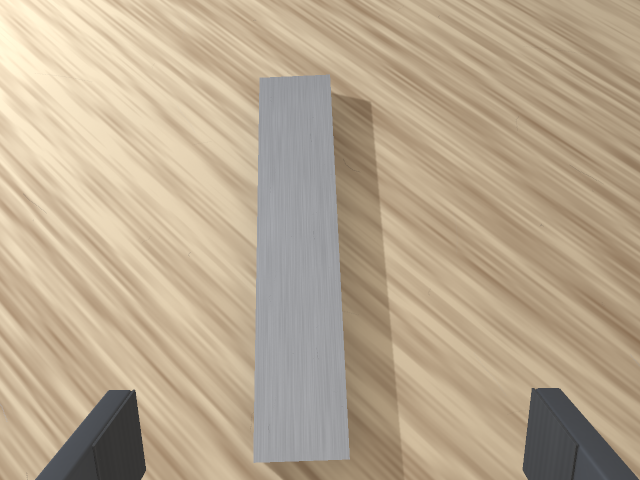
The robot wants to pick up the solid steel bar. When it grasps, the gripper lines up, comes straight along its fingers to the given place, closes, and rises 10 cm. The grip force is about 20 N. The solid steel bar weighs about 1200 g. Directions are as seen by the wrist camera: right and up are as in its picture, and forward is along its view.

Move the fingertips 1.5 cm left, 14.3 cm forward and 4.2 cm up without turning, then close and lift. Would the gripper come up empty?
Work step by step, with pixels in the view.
Open fingertips: [216, 243] and [377, 241]
Their height above the table: 1.0 cm
Way in: clear.
The fingers overlap it by 1.5 cm from their tips.
Width at the pads: 4.3 cm
Once gripped, the pads press on it head-on.
Weight: about 1200 g
Center of mass: [298, 244]
The pads can hold that.
Answer: No
